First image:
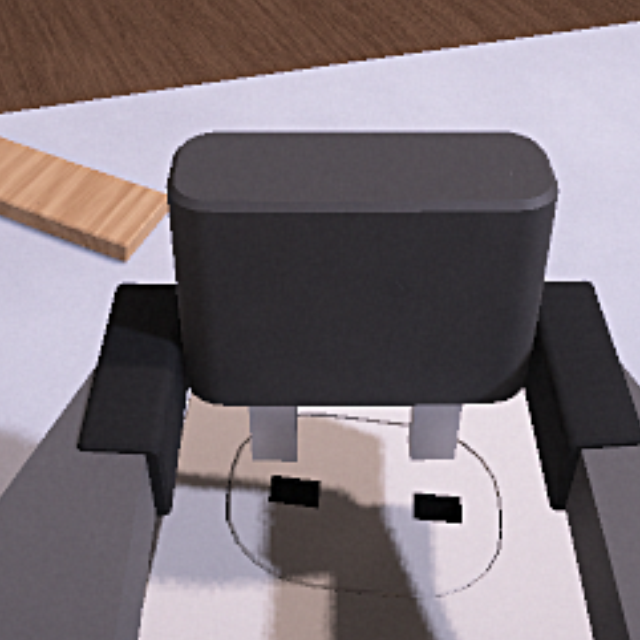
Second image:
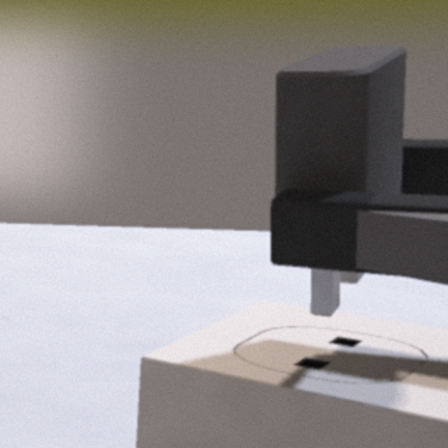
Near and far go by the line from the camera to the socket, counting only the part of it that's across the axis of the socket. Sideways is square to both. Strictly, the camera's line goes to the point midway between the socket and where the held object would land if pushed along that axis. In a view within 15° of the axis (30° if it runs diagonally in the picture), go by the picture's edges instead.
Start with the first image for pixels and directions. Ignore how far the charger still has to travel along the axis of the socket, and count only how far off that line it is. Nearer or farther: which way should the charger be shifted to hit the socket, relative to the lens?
Farther
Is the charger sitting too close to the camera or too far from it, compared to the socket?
Too close
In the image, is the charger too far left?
Yes
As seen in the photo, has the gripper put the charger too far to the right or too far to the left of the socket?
It has put it too far to the left.
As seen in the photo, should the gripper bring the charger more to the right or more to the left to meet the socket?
It should bring it more to the right.
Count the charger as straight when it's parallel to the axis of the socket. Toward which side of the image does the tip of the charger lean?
Right
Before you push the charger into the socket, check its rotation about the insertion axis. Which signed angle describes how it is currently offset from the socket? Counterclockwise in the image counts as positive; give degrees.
+4°
